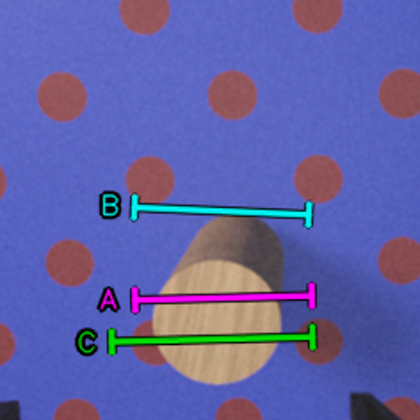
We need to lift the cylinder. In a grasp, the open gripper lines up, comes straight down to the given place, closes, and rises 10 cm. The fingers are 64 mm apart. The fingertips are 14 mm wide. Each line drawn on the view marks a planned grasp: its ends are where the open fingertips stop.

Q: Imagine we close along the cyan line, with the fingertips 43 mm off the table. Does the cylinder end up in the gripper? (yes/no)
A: no
